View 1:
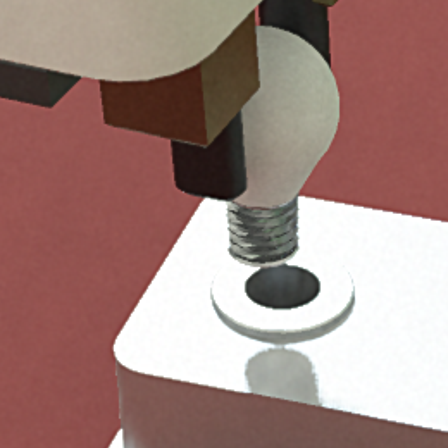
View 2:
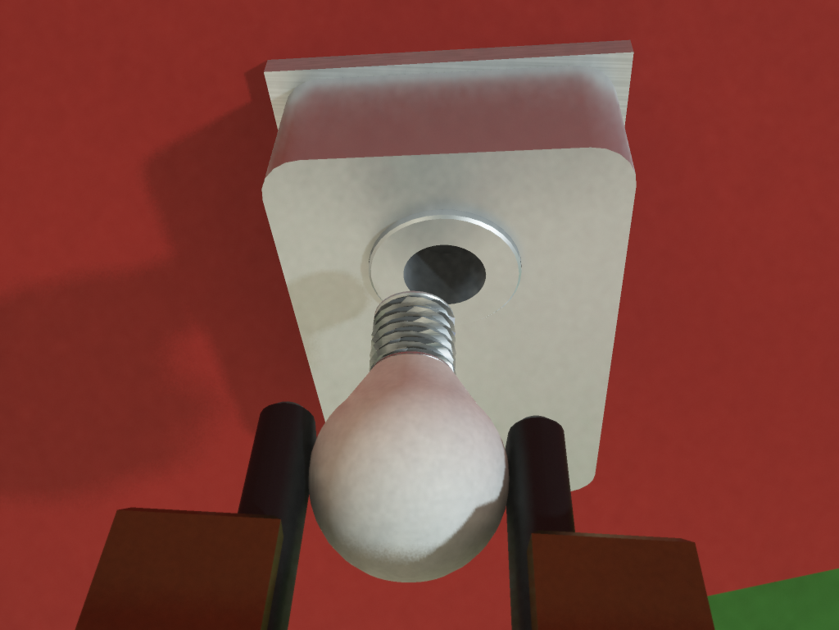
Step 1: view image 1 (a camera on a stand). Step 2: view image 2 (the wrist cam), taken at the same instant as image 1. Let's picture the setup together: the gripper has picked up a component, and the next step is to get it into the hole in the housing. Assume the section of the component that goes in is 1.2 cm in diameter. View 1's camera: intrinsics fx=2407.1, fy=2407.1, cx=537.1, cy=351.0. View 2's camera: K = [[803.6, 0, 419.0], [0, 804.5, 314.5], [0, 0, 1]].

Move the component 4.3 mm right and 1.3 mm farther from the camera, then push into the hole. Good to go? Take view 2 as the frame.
Yes. It's already straight, so go ahead.
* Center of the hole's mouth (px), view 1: (282, 286)
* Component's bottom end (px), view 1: (263, 248)
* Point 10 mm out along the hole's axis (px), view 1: (281, 237)
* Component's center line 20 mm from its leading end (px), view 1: (260, 142)
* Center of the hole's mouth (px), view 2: (444, 275)
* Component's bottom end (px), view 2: (414, 317)
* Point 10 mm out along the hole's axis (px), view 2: (443, 323)
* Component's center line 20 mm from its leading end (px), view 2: (410, 432)
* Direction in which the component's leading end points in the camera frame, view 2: [0.02, -0.73, 0.68]
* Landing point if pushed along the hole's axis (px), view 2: (417, 268)
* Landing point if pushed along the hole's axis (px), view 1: (264, 299)

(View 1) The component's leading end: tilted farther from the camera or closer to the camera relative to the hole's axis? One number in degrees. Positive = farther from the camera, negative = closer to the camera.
-1.1

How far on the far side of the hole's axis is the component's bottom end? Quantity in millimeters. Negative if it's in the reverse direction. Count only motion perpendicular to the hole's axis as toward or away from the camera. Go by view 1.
-3.3

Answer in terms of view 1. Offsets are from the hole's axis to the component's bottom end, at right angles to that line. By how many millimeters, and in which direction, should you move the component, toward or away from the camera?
3.3 mm away from the camera
